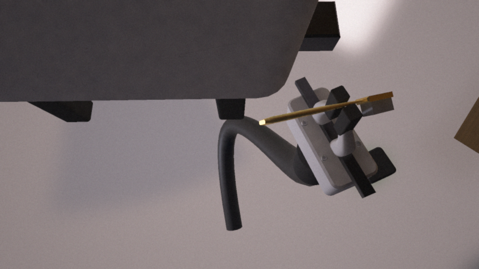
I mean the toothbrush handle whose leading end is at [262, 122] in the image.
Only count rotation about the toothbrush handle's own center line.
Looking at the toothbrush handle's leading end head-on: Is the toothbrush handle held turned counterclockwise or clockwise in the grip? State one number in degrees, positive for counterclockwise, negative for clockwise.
-25
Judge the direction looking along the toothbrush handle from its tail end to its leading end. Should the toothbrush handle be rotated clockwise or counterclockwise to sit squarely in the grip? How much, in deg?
clockwise, 25 degrees
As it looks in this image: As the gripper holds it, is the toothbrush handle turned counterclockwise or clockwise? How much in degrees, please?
clockwise, 25 degrees
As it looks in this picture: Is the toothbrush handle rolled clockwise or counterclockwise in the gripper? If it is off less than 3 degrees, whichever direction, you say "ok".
clockwise
